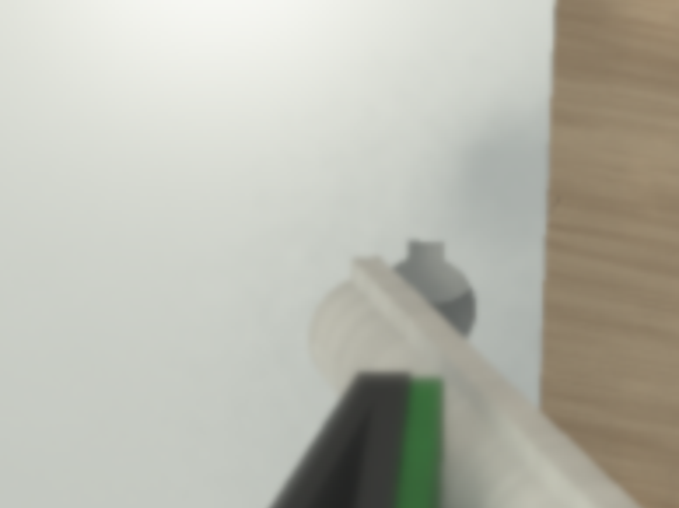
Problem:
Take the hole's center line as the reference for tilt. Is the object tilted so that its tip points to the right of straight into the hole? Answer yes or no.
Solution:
no
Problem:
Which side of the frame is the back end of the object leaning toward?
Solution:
Right
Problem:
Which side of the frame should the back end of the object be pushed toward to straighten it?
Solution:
Left
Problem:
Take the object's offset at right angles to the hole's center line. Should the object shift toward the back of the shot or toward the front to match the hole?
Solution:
Toward the back
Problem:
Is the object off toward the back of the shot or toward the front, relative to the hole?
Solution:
Toward the front
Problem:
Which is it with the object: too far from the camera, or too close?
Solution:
Too close to the camera, 8 mm.
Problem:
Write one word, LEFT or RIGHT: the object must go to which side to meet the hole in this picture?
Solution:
RIGHT
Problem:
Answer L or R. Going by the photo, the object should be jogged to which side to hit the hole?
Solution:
R
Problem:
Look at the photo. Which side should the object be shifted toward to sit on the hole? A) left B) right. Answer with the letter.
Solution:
B
